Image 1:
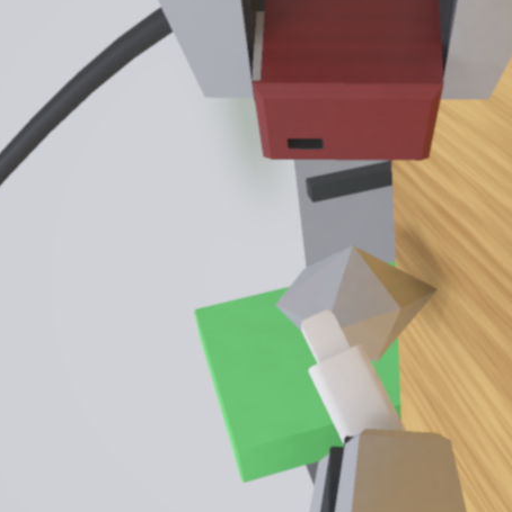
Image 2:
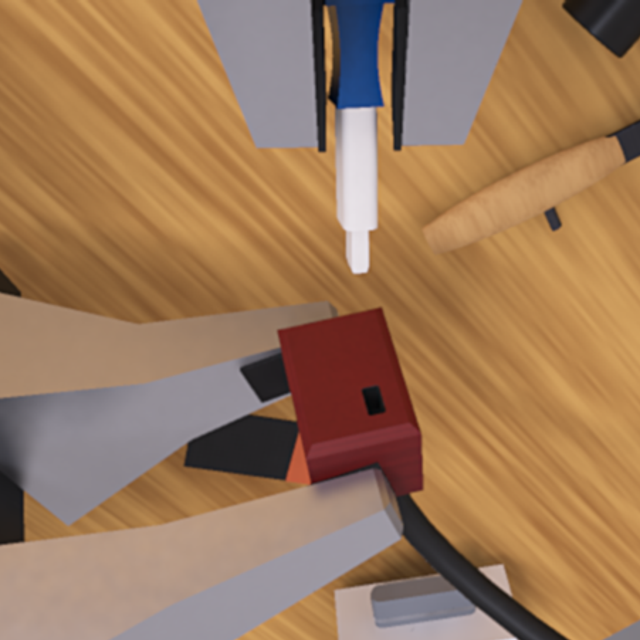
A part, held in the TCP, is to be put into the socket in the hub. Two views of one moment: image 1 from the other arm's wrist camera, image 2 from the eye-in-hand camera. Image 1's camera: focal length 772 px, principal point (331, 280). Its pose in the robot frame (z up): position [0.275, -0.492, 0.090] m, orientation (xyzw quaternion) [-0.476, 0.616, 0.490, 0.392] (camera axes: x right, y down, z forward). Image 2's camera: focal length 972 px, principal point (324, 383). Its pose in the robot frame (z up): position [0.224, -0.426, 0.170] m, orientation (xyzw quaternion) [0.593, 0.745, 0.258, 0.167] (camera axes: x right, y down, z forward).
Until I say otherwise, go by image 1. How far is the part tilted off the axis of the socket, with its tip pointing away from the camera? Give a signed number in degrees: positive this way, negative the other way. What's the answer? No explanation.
-9
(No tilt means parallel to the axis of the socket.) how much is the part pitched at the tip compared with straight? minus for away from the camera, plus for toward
+9°
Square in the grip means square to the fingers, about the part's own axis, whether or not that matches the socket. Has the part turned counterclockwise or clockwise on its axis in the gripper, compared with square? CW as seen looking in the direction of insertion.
counterclockwise
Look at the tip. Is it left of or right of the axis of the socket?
right
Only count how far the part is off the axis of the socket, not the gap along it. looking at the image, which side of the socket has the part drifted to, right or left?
right
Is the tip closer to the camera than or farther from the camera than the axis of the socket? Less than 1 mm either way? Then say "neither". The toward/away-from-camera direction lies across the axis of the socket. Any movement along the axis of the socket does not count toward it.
neither
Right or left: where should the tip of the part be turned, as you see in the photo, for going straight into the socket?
right
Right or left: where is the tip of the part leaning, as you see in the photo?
left
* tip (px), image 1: (314, 316)
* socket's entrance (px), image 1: (305, 143)
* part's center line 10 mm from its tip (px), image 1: (353, 394)
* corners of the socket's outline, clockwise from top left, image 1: (287, 138), (322, 138), (322, 149), (288, 148)
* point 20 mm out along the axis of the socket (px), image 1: (301, 285)
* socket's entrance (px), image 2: (373, 400)
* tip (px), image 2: (357, 268)
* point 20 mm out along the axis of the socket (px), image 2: (363, 301)
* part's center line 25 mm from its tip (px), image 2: (354, 34)
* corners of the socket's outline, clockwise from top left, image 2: (361, 388), (378, 385), (386, 412), (368, 415)
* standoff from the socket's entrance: 24 mm
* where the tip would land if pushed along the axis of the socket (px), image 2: (370, 390)
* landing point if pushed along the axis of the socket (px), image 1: (318, 143)
